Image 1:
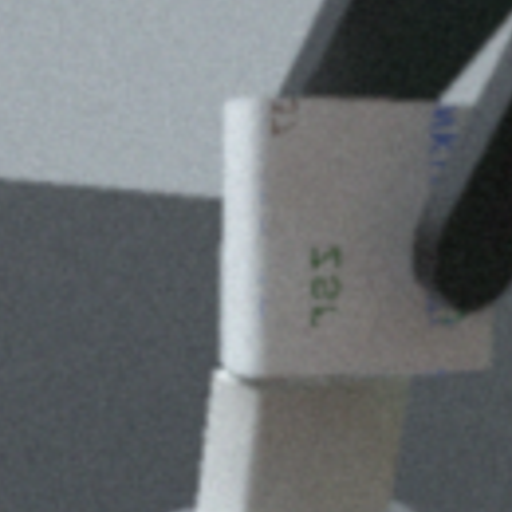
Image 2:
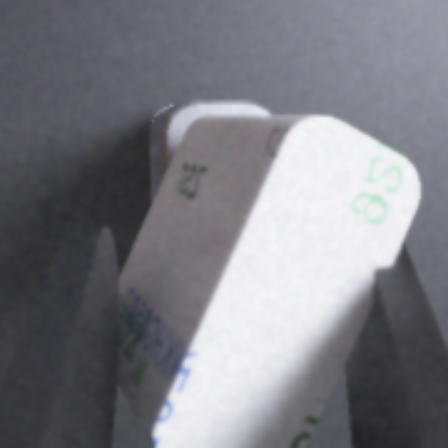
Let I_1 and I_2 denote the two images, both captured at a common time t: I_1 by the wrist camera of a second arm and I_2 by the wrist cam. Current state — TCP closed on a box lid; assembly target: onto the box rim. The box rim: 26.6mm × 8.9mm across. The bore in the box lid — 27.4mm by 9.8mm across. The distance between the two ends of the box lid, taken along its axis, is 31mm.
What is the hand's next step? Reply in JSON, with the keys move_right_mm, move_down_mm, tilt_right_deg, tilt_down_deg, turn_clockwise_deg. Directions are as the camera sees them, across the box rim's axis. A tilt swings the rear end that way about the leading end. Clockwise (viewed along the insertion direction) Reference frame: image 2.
{"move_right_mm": 6.2, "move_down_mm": -0.3, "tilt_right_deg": -11, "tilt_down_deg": 0, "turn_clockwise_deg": -26}
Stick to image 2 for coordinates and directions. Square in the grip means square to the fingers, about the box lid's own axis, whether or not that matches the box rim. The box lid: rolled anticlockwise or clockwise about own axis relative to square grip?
Clockwise
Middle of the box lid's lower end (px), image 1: [358, 369]
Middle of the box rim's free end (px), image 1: [316, 373]
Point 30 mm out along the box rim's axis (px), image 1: [352, 123]
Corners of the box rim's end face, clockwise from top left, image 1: [209, 372], [362, 355], [415, 373], [263, 394]
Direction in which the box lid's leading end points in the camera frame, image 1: [-0.01, 0.98, 0.21]
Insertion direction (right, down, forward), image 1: [-0.14, 0.93, 0.33]
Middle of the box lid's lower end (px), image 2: [190, 249]
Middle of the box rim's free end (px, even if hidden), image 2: [241, 243]
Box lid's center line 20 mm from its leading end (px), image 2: [247, 285]
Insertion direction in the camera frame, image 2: [-0.12, -0.22, 0.97]
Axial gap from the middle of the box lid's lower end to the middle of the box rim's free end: 2.1 mm
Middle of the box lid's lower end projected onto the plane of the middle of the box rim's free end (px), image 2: [189, 247]
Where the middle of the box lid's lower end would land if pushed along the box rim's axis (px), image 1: [355, 386]
